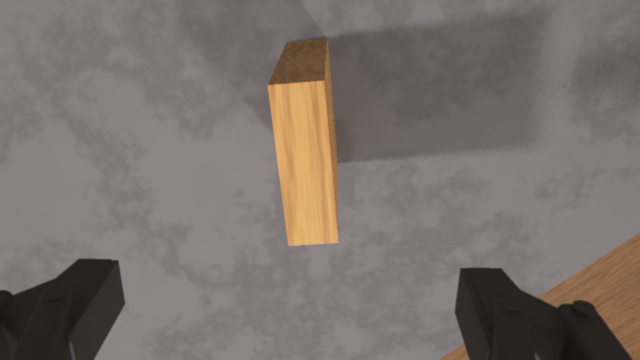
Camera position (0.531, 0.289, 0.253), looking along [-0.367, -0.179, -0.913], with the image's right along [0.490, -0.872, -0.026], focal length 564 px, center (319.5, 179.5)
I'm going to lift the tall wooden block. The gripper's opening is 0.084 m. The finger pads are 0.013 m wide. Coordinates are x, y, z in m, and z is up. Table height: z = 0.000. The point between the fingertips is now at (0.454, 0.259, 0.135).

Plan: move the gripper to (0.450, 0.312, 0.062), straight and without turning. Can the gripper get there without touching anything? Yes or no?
No

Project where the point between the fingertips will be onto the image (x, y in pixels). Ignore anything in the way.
(165, 111)

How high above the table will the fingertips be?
0.062 m

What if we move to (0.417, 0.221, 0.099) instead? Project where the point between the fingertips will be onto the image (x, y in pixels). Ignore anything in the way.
(341, 349)

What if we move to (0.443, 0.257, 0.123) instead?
(279, 292)
